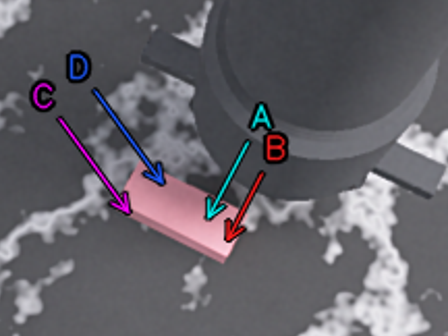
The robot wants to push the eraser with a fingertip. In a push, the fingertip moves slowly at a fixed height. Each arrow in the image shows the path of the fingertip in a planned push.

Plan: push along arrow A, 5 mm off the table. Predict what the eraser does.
It slides, and turns clockwise by about 15° (seen from above).
